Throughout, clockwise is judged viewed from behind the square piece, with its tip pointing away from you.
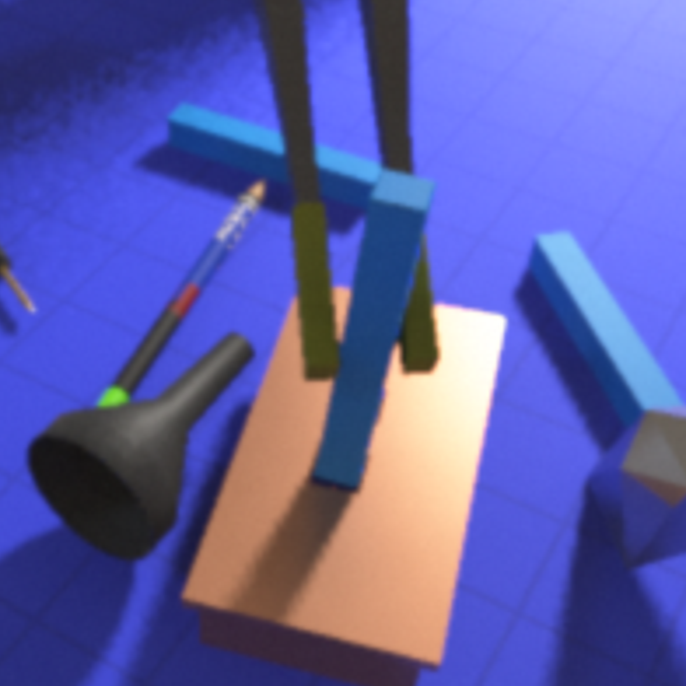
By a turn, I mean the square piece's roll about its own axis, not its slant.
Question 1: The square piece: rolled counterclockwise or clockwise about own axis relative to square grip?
clockwise
